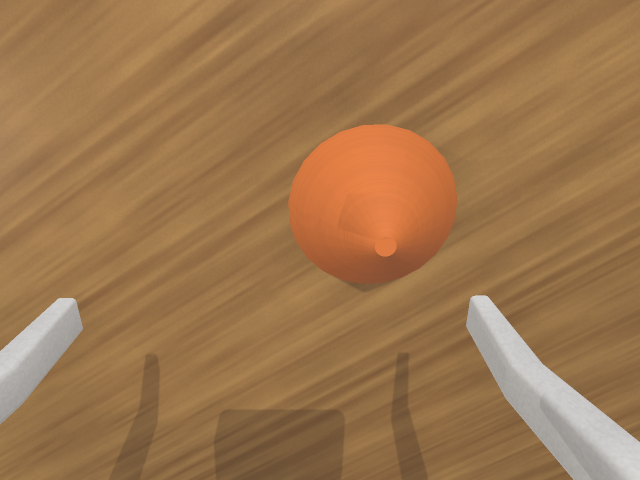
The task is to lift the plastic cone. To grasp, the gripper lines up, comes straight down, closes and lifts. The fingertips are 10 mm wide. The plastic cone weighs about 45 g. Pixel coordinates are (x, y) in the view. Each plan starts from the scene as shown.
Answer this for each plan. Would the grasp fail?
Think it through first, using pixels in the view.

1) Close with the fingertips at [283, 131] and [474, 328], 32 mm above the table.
Way in: clear.
The fingers overlap it by 4 mm from their tips.
They meet a corner or a slope.
That's too steep for friction to hold.
Answer: Yes.

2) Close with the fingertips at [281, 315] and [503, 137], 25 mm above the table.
Way in: clear.
The fingers overlap it by 11 mm from their tips.
They meet a corner or a slope.
That's too steep for friction to hold.
Answer: Yes.
